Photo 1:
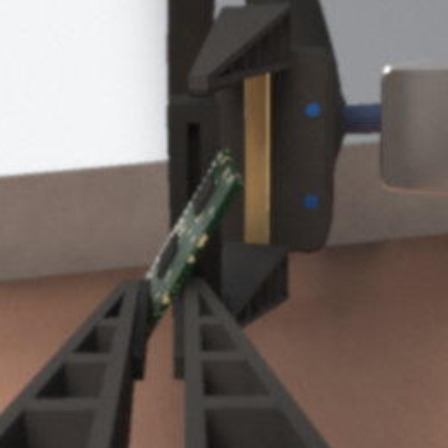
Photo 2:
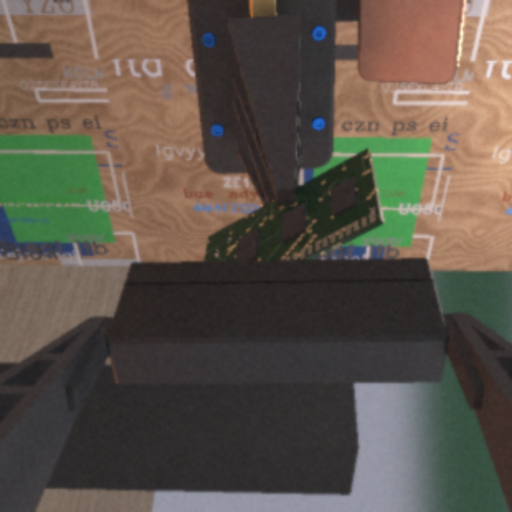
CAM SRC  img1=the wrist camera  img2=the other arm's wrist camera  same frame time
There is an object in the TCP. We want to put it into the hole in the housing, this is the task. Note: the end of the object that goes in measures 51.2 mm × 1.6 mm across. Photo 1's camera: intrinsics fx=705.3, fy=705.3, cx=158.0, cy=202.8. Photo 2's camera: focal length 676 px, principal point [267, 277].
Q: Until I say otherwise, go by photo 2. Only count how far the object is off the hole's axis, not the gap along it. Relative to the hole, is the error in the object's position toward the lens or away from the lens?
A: Away from the lens
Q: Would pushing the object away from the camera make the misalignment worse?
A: Yes
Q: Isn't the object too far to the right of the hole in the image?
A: Yes
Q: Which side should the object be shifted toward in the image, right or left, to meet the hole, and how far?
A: Left, 1.1 mm
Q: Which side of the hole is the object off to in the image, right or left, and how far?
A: Right, 1.1 mm
